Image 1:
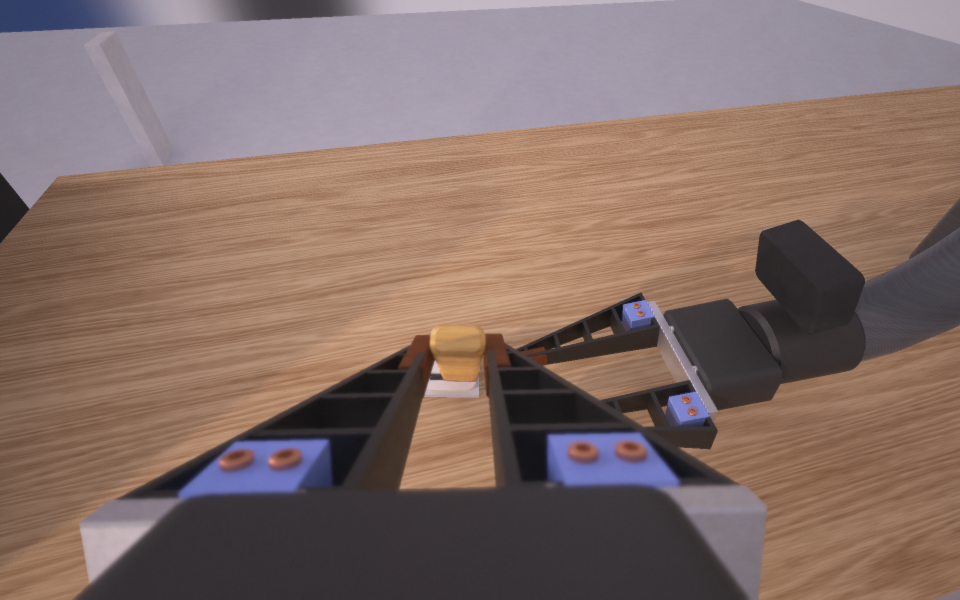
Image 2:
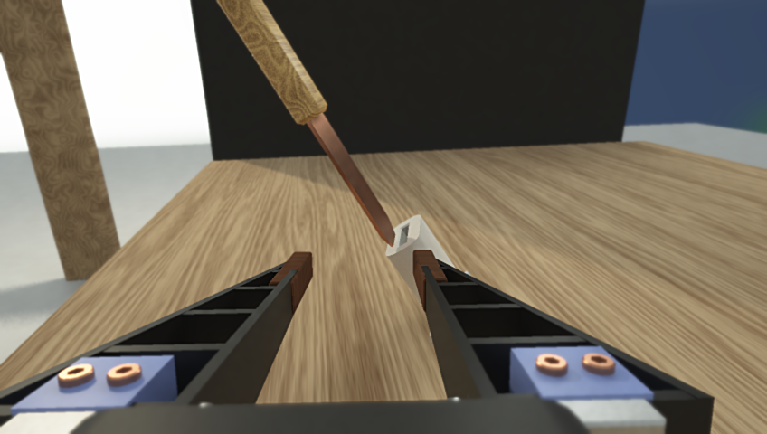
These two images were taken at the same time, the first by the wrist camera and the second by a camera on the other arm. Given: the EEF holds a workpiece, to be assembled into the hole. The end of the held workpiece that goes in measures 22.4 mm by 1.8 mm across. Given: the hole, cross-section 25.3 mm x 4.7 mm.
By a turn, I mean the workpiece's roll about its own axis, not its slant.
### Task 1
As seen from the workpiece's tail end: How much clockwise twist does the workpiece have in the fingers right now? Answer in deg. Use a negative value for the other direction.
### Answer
+3
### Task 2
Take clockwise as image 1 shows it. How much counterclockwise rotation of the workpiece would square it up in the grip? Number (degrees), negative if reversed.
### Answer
+3
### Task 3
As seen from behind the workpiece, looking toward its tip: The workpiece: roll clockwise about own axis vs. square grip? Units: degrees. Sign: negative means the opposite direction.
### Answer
+3
